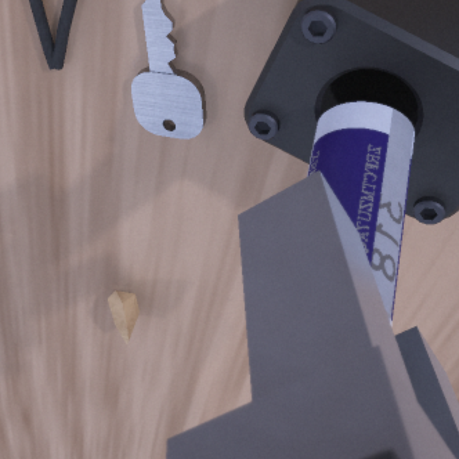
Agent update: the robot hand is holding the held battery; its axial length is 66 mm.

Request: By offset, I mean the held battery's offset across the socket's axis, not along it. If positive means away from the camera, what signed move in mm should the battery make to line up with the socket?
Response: -1.0 mm

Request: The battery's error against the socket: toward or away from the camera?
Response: Away

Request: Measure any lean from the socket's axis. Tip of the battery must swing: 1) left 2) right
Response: 2

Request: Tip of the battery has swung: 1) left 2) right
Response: 1

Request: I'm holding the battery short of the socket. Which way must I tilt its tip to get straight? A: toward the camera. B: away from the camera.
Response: B
